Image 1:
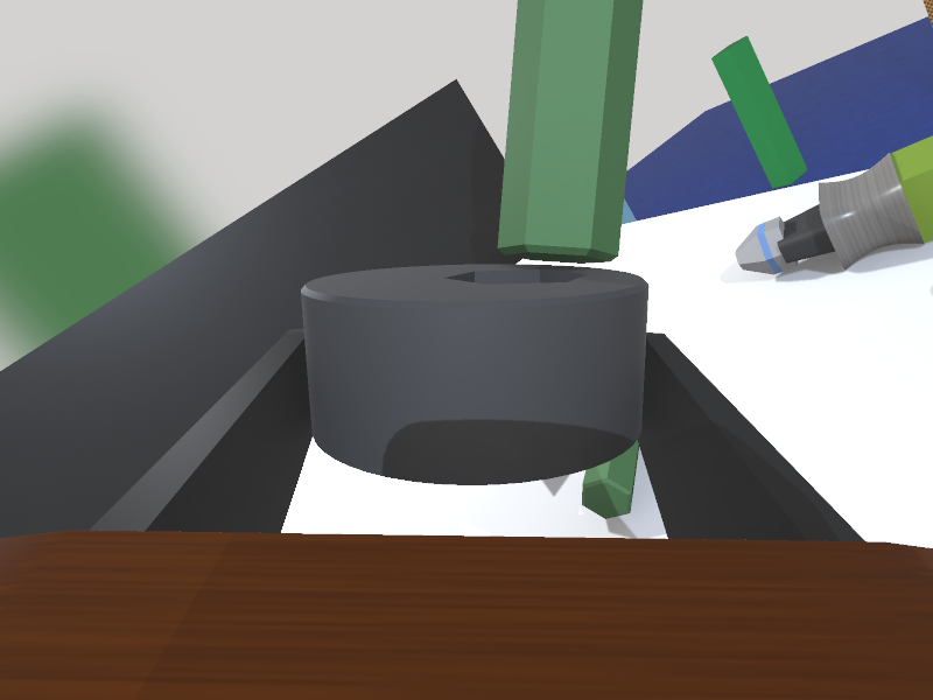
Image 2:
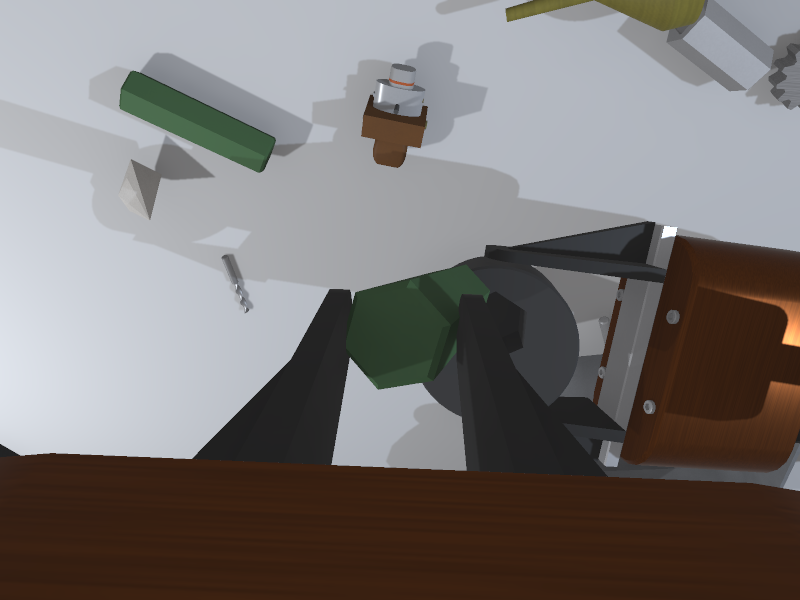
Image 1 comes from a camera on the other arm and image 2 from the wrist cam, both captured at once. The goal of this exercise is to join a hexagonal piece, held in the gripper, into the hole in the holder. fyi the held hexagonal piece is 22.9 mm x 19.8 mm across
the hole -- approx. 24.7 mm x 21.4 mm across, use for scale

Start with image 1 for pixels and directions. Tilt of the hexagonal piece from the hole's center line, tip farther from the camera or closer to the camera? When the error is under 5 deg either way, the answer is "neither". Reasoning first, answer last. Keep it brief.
If it were straight, the hexagonal piece would be seen about 86° from end-on
It's seen about 95° from end-on
Its back end leans 95 - 86 = 9° farther from the camera, so its tip points closer to the camera
Answer: Closer

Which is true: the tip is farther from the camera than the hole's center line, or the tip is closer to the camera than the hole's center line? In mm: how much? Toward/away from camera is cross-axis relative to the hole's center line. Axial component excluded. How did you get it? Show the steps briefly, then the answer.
Image 1: tip at (556, 258), hole at (516, 276)
Image 2: tip at (456, 297), hole at (492, 327)
Let g be the gap along the axis, d the offset away from image 1's camera, and s the offset to the right in image 1
s ≈ 7.2 mm
In image 1 it looks 3.3 mm out along the axis: 0.99 g + 0.1 d = 3.3
In image 2 it looks -10.5 mm across the axis (right is positive): -0.93 d + 0.38 s = -10.5
Solving: g = 1.9 mm, d = 14.2 mm
Answer: 14.2 mm farther

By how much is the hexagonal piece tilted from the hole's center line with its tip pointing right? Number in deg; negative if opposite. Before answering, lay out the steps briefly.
Tip at (556, 258)
30 mm back along its center line: (570, 96)
If it were straight, that would be at (559, 89)
The difference has a component of 12.8 px right
At about 5.53 px/mm, that's 12.8 / 5.53 = 2.3 mm
Its back end leans asin(2.3 / 30) = 4° that way, so its tip points left
Answer: -4

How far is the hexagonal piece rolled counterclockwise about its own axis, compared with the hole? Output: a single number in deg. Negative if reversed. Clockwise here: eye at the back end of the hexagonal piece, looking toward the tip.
-13

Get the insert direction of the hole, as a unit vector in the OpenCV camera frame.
[0.02, 0.97, 0.22]

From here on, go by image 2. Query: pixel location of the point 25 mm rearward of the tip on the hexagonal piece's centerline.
(441, 306)

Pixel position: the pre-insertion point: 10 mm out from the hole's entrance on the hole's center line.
(493, 336)

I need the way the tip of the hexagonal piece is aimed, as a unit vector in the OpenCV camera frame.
[0.27, -0.11, 0.96]

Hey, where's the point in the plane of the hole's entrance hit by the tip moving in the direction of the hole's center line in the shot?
(456, 296)

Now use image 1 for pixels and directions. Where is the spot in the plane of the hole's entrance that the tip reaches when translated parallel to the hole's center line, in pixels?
(556, 268)

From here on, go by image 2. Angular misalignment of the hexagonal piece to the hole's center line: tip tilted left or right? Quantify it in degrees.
8 deg right
